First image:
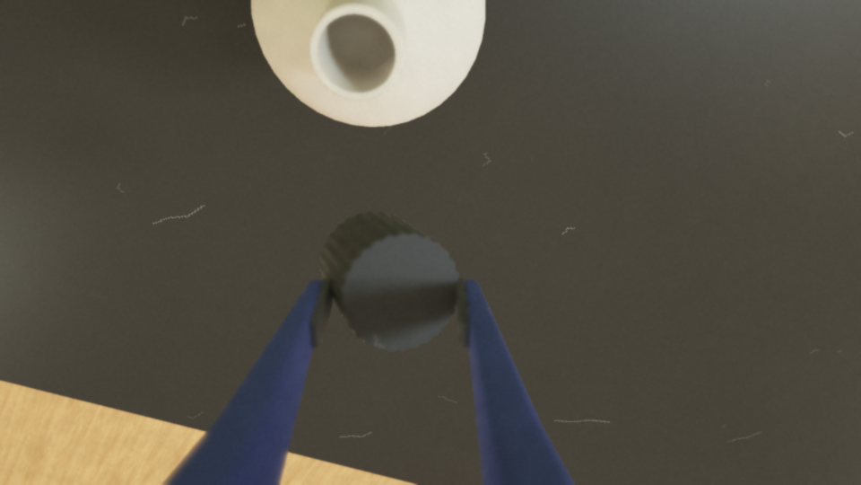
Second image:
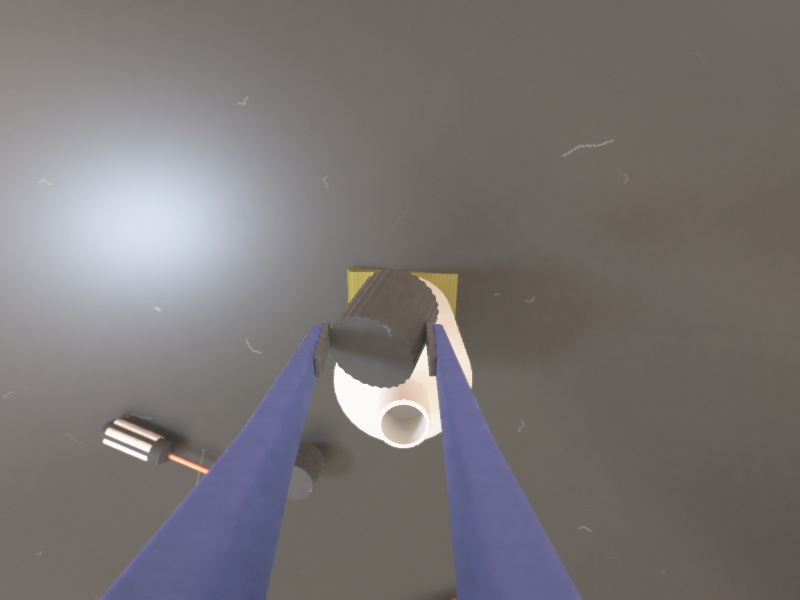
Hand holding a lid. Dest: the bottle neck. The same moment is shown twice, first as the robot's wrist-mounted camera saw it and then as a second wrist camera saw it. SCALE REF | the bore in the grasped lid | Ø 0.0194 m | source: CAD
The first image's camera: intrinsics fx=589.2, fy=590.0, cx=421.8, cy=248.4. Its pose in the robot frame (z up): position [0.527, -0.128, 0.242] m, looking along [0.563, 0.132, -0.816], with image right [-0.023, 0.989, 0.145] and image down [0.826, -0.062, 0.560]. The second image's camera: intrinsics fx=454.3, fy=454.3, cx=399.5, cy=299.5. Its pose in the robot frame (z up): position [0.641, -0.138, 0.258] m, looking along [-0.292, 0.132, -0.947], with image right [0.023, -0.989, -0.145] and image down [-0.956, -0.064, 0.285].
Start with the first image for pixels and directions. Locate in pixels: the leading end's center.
(372, 262)
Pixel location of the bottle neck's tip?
(356, 54)
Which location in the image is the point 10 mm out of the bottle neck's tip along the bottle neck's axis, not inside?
(351, 71)
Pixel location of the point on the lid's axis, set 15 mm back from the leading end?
(392, 283)
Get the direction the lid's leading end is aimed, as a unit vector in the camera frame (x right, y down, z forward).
[-0.34, -0.24, 0.91]
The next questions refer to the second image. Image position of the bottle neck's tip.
(403, 424)
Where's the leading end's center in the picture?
(399, 303)
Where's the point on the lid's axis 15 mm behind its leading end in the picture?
(379, 336)
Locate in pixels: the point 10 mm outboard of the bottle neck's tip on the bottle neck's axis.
(403, 443)
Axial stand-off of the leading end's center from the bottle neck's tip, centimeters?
0.7 cm
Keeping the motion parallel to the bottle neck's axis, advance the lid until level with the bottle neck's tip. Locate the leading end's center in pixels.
(399, 297)
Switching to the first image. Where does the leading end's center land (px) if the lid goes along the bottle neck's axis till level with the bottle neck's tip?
(374, 246)
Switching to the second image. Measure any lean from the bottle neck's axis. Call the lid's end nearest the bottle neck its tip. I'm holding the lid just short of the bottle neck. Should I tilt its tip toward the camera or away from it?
Away from the camera.
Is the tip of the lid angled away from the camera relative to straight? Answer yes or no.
no
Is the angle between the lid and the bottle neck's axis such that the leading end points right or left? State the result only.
right
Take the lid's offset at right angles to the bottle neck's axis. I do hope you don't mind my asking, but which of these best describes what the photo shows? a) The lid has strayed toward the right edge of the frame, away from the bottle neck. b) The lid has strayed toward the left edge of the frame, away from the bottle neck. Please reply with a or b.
b
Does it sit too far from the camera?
No.
